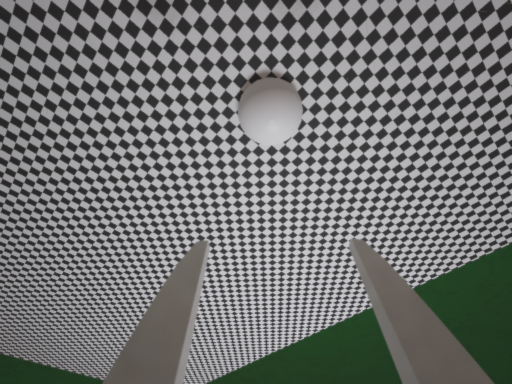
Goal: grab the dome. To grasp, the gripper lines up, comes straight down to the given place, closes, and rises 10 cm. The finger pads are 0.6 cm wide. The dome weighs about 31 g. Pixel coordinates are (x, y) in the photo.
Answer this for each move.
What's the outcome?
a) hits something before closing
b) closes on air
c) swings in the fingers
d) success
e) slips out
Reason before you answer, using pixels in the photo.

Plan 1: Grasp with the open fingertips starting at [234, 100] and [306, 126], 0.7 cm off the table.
Way in: clear.
The fingers overlap it by 2.2 cm from their tips.
Width at the pads: 5.5 cm
Once gripped, the pads press on it about 15° from head-on.
Weight: about 31 g
Center of mass: [270, 116], 0.1 cm horizontally from the middle of where it's gripped
The pads can hold that.
Answer: d
